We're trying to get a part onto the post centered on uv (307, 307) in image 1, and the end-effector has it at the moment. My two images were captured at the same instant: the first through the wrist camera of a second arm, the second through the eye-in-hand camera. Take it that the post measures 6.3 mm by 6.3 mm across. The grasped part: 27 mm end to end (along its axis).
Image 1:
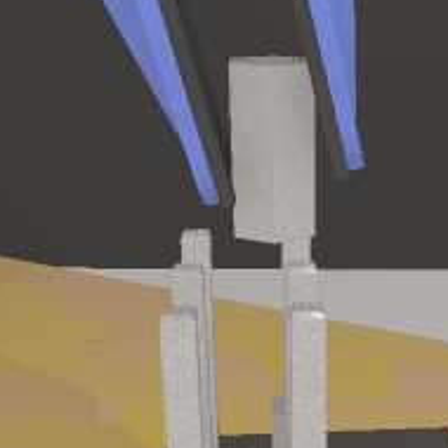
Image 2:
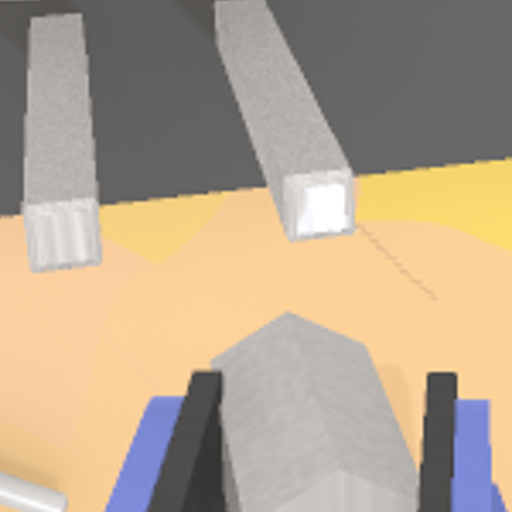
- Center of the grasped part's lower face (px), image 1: (275, 231)
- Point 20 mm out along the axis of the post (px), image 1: (306, 197)
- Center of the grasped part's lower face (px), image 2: (289, 391)
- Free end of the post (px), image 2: (321, 209)
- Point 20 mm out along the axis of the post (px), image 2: (358, 295)
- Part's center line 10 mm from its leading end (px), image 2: (306, 449)
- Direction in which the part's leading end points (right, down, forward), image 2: [-0.22, -0.26, 0.94]
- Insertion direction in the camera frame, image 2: [-0.22, -0.26, 0.94]
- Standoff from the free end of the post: 16.7 mm
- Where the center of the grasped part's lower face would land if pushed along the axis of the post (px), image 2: (265, 311)
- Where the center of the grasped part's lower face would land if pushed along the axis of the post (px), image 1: (276, 327)

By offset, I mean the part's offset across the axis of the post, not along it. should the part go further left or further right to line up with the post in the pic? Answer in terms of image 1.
further right

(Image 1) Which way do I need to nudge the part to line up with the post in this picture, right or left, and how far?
Right, 5.3 mm

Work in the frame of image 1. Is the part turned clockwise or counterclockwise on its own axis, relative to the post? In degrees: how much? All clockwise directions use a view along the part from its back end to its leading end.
2° clockwise

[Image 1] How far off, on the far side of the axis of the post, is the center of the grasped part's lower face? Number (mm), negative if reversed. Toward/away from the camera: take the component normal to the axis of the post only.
-9.3

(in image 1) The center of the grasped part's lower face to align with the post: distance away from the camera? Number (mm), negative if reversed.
9.3

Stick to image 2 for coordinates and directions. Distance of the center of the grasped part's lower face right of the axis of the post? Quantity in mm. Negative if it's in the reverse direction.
-7.8

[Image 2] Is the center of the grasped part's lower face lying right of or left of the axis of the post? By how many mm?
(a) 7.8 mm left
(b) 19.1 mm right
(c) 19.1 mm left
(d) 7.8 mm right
a
